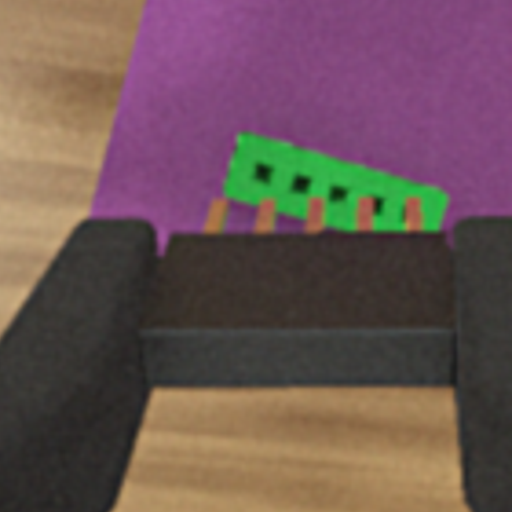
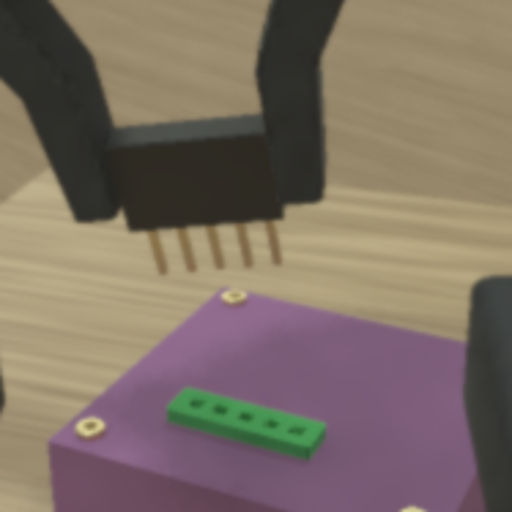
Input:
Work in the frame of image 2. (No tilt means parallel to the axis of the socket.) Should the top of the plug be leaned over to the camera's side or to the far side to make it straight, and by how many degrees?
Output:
To the far side, 12.9 degrees.

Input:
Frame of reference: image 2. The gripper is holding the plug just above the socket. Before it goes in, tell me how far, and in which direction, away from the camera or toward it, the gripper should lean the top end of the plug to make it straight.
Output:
12.9 degrees, away from the camera

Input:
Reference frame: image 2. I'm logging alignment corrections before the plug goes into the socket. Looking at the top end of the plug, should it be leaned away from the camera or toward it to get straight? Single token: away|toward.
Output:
away

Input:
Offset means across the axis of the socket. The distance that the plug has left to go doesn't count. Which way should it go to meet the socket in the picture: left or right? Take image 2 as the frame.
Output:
Right

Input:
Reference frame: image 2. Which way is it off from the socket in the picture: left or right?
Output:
Left

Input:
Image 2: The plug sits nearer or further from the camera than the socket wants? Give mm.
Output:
Further, 6.0 mm.

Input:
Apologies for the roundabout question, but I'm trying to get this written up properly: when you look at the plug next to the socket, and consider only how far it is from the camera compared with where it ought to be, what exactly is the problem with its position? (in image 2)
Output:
It's too far from the camera

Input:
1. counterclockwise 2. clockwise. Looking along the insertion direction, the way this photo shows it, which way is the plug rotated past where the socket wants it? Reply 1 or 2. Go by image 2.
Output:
1

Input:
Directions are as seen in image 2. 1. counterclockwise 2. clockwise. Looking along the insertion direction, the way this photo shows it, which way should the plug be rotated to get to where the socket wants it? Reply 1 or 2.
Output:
2

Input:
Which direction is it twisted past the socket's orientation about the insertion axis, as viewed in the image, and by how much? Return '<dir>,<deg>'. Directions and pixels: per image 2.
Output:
counterclockwise,19.8

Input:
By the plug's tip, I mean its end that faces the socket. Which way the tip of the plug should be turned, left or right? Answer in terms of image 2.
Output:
It should be turned to the left.

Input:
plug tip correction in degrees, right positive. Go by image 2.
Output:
-10.8

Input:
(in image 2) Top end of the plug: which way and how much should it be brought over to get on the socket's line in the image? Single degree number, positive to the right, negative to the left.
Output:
10.8°
